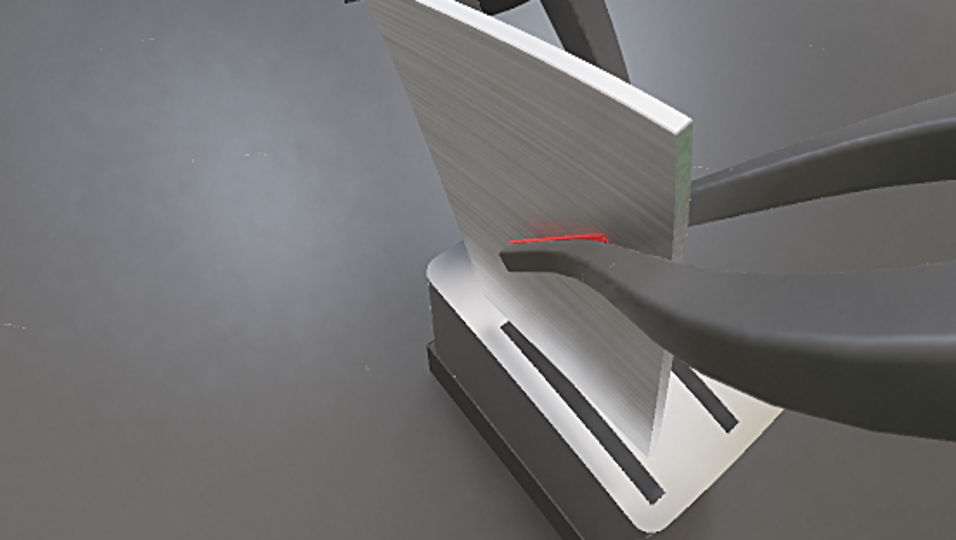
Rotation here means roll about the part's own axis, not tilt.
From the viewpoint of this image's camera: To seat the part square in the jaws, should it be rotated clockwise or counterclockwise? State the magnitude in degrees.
0°
